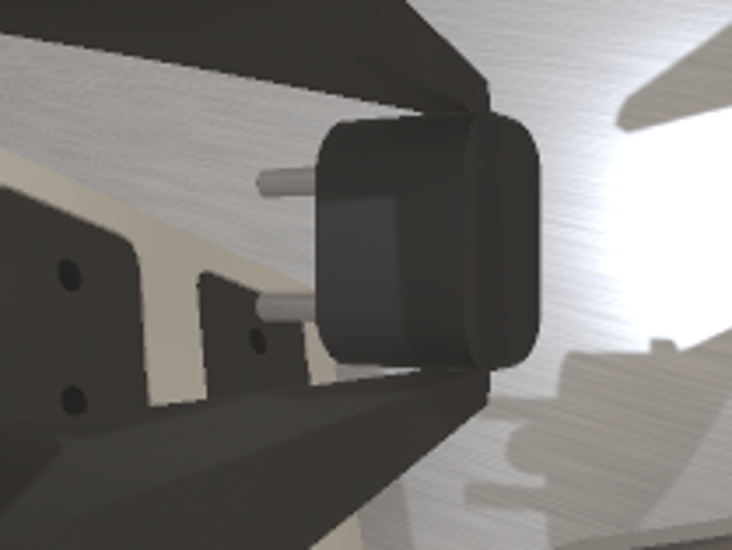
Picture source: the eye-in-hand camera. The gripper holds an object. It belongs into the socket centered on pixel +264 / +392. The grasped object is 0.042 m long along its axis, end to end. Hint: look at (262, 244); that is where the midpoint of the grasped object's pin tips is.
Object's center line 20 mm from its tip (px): (372, 243)
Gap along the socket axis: 17.4 mm
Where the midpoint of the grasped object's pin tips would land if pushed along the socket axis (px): (179, 279)
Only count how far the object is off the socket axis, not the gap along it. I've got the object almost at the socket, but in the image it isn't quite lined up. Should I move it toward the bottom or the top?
bottom
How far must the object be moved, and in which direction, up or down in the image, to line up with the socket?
22.8 mm down
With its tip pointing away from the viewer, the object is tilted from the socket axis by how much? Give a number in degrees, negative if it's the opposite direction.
6
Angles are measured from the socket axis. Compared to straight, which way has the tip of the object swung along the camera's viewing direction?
Away from the camera
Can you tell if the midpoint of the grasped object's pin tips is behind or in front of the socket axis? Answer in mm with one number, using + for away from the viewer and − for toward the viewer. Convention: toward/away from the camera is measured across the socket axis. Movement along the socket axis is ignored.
-12.0
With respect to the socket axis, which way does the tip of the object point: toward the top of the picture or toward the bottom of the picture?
Up
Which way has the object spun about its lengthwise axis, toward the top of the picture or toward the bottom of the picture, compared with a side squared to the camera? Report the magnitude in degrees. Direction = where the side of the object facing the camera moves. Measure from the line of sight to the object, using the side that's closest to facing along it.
2° up
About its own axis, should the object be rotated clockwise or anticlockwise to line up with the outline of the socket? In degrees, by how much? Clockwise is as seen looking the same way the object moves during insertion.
16° clockwise
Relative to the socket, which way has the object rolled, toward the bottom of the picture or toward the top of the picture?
Down
